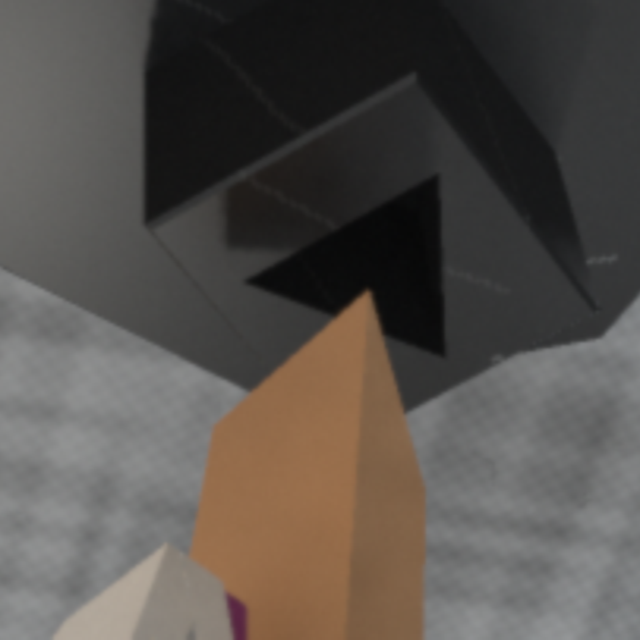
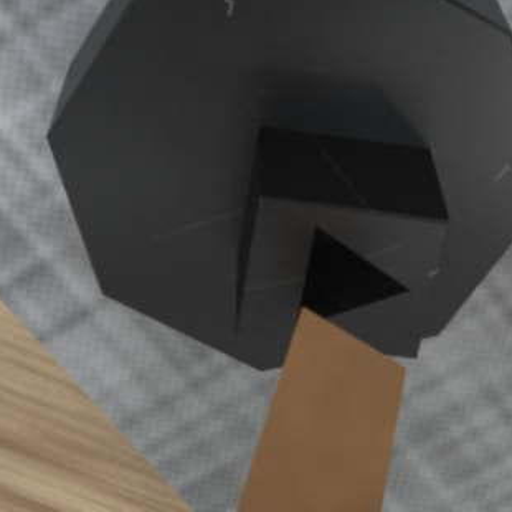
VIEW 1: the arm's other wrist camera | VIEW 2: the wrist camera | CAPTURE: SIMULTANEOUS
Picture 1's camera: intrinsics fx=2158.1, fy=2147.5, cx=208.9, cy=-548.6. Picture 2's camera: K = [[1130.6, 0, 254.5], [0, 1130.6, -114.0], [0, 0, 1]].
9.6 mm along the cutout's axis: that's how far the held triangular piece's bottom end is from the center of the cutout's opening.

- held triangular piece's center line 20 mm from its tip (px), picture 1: (317, 608)
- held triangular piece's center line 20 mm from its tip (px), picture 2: (306, 485)
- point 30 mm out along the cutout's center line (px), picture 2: (361, 467)
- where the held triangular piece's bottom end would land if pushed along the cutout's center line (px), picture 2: (333, 307)
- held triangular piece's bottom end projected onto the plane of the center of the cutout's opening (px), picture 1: (323, 297)
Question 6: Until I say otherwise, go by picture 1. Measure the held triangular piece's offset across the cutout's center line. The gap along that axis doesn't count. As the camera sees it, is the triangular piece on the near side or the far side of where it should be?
the far side
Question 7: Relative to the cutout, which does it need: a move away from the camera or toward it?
toward
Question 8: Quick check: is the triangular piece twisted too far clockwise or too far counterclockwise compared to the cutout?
counterclockwise
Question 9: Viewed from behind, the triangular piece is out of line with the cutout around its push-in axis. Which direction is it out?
Counterclockwise
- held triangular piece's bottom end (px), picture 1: (335, 402)
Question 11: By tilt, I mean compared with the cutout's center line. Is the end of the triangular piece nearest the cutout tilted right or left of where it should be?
right
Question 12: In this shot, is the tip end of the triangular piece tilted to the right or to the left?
It's tilted to the right.
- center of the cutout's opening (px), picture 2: (340, 281)
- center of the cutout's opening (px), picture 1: (375, 272)
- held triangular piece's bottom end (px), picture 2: (338, 360)
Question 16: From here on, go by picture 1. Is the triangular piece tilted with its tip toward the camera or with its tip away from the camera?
It's tilted 13° with its tip away from the camera.
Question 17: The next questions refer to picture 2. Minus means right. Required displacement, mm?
-1 mm
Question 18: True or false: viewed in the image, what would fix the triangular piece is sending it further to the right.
True
